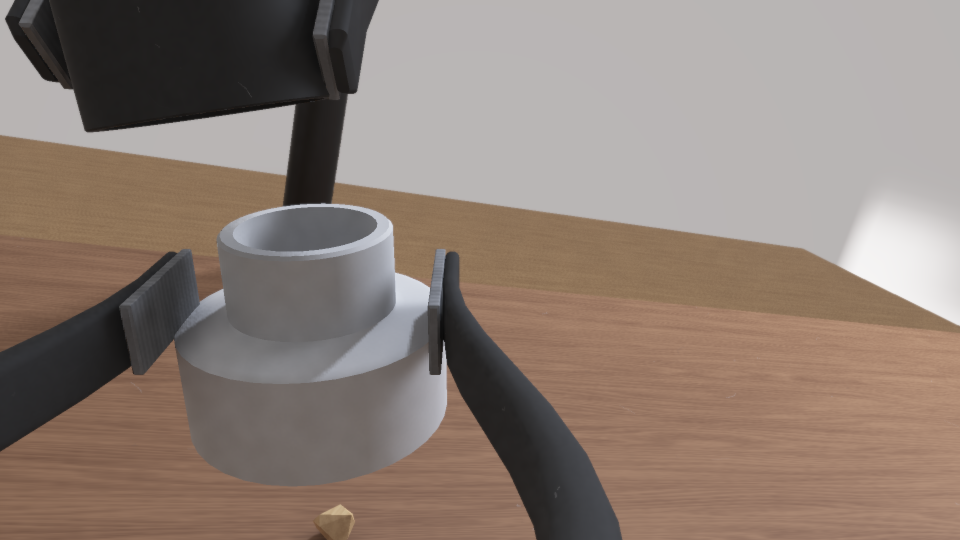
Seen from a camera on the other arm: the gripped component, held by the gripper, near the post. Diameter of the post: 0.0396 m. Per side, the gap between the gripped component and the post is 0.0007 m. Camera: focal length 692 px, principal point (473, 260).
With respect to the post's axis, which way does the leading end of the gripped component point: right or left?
right
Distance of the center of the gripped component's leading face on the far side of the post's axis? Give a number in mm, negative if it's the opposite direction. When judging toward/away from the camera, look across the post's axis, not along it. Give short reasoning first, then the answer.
Leading end at (217, 114), post at (306, 227)
Gap along the axis ≈ 28.7 mm
Pushed straight on, it lands at (236, 253)
Its miss has a component of 19.6 px toward the camera
Scale that way ≈ 1.46 px/mm
Offset = 19.6 / 1.46 = 13.4 mm
Final answer: -13.4
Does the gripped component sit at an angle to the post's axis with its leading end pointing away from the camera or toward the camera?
toward
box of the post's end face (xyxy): [220, 203, 389, 256]
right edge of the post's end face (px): (387, 219)
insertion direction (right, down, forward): [0.00, 0.93, 0.36]
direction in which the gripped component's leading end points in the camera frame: [0.15, 0.96, 0.23]
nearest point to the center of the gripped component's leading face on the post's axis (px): (294, 100)
